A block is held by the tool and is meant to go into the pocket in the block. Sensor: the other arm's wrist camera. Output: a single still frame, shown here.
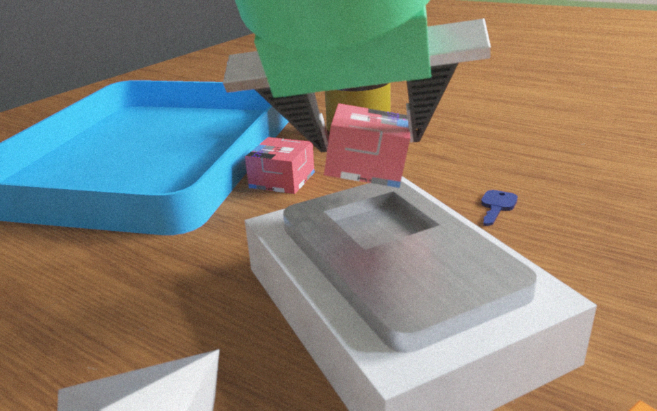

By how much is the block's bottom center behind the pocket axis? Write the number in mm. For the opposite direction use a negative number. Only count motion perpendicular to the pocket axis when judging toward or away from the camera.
+13.6
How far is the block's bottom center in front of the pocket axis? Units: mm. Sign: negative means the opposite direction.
-13.6
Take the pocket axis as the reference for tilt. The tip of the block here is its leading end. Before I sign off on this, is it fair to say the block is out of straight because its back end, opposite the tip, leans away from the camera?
Yes
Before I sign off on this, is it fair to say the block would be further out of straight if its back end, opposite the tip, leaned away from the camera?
Yes
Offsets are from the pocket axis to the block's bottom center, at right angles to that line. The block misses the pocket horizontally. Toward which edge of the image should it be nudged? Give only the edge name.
right
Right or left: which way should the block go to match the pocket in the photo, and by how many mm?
Right, 7.7 mm
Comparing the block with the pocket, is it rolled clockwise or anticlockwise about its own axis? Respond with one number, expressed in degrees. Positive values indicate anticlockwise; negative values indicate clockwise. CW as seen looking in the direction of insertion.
-33
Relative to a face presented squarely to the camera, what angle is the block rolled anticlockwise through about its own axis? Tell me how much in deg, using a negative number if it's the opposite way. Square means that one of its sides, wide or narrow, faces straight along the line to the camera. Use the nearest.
+1
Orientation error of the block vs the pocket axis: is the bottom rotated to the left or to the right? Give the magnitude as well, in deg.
left, 11°
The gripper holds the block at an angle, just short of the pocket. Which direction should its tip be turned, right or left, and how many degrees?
Right, 11 degrees
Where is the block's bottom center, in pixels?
(363, 167)
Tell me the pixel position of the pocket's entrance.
(380, 218)
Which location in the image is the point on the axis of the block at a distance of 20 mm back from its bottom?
(370, 128)
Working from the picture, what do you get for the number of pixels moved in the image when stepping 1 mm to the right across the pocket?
2.1
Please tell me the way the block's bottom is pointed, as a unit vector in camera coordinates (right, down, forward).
[-0.14, 0.89, 0.44]
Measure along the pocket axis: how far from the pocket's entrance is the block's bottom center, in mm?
20.2 mm
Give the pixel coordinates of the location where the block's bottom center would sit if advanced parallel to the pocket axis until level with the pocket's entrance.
(364, 204)
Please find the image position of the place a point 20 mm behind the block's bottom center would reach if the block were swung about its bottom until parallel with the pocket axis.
(362, 128)
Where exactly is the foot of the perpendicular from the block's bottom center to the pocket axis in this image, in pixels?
(380, 179)
